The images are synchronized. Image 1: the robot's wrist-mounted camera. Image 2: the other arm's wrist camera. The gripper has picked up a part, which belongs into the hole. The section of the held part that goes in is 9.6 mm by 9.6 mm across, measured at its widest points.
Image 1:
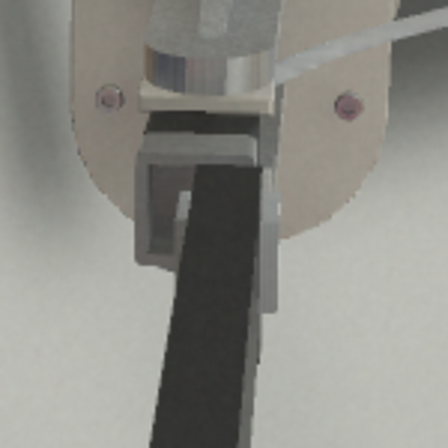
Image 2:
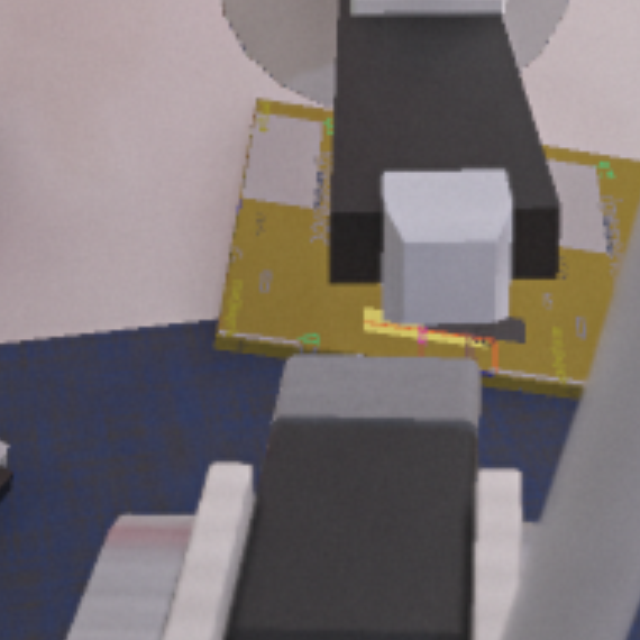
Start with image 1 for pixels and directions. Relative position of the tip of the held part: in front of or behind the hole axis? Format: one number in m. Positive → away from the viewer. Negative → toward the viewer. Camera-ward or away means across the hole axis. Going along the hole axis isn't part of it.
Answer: -0.0045

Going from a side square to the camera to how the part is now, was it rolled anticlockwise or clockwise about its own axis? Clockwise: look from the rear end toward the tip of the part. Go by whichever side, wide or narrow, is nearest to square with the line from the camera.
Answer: Anticlockwise

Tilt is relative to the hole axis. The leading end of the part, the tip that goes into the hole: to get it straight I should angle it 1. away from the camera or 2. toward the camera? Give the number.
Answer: 1

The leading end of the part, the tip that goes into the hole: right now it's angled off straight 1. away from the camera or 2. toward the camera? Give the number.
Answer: 2

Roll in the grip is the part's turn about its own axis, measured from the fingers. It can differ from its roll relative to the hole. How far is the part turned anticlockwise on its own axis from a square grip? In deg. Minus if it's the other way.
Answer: 0

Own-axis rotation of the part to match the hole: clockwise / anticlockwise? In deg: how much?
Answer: 0 degrees
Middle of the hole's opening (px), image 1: (194, 211)
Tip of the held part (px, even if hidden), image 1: (231, 222)
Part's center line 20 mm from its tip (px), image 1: (217, 342)
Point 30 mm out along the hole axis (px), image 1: (169, 352)
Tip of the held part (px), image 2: (450, 283)
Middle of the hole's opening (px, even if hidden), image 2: (382, 440)
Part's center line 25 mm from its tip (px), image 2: (430, 130)
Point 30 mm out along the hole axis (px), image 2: (409, 210)
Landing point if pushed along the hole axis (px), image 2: (443, 383)
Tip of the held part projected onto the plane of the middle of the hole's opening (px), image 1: (236, 176)

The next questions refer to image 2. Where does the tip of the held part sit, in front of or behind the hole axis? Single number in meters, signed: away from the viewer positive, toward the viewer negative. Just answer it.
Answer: -0.0047

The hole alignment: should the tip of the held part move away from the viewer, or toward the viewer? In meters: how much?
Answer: Away, 0.0047 m
